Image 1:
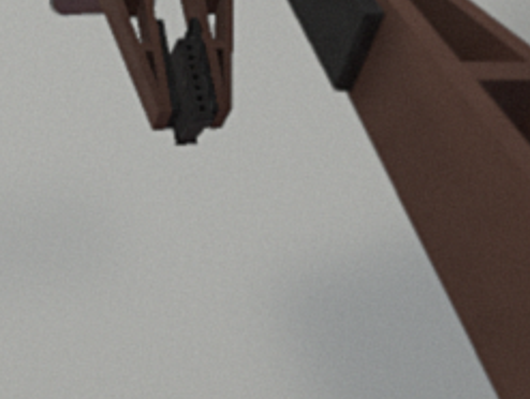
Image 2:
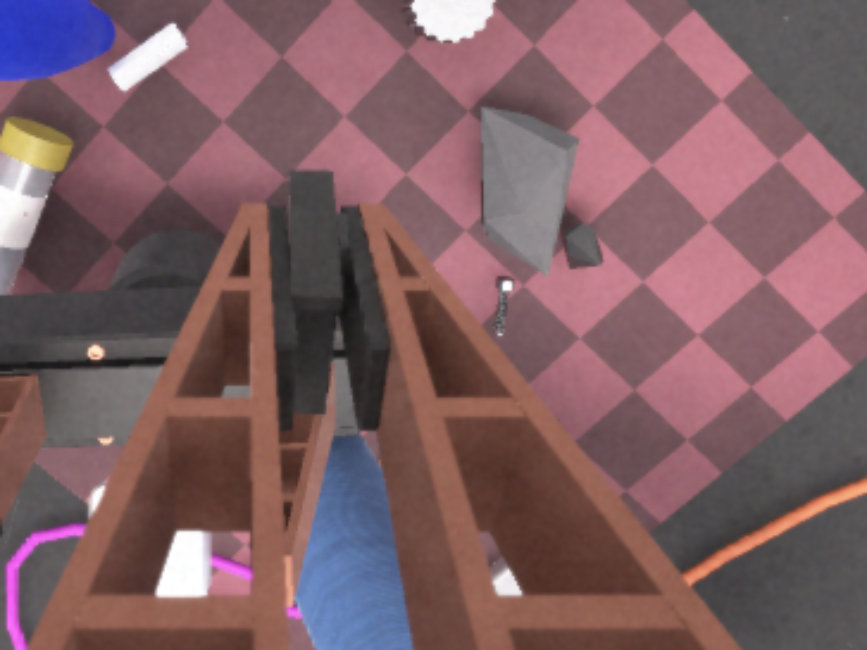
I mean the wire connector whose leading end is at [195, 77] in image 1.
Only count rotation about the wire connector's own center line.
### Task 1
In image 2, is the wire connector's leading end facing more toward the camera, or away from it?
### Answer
Away
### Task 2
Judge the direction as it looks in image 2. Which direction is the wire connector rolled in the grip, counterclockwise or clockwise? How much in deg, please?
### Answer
Clockwise, 2.3 deg
